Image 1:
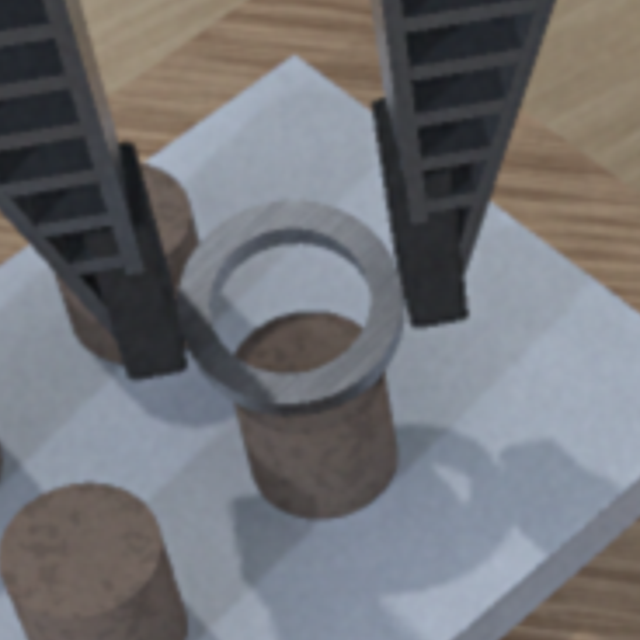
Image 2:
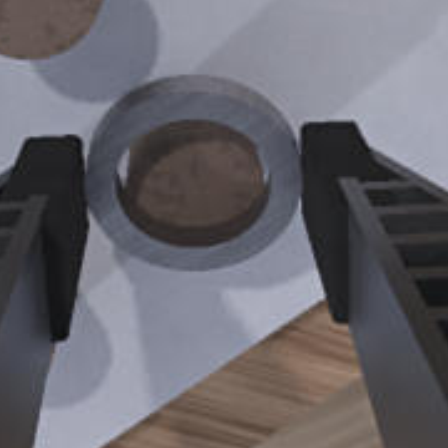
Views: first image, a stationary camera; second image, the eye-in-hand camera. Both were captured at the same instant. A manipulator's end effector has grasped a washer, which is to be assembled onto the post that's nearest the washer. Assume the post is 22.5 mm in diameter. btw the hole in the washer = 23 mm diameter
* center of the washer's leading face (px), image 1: (294, 315)
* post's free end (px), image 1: (306, 371)
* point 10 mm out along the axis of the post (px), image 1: (297, 328)
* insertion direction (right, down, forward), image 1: [-0.03, 0.52, 0.85]
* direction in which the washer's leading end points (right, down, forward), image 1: [-0.05, 0.31, 0.95]
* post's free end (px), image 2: (195, 201)
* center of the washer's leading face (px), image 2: (194, 165)
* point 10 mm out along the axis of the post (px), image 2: (197, 227)
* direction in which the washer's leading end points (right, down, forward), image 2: [-0.04, -0.48, 0.87]
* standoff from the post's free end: 3.9 mm
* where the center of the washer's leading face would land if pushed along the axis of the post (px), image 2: (193, 157)
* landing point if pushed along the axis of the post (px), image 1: (298, 332)

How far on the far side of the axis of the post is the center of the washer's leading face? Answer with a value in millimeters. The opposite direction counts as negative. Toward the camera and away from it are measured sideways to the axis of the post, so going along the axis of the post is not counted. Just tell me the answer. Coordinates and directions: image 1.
7.4

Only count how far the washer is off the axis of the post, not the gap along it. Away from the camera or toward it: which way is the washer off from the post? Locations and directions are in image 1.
away

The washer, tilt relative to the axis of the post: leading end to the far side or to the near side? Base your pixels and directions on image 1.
far side

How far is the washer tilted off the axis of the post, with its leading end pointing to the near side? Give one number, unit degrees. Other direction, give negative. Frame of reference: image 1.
-14

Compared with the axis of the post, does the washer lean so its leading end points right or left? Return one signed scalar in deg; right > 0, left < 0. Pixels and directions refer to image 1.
2

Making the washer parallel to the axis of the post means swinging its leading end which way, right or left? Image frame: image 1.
left

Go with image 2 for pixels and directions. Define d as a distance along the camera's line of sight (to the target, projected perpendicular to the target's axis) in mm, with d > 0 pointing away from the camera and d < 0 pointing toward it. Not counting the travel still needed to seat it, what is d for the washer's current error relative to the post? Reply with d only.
-7.4

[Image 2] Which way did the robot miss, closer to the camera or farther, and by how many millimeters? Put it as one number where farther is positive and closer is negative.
-7.4 mm
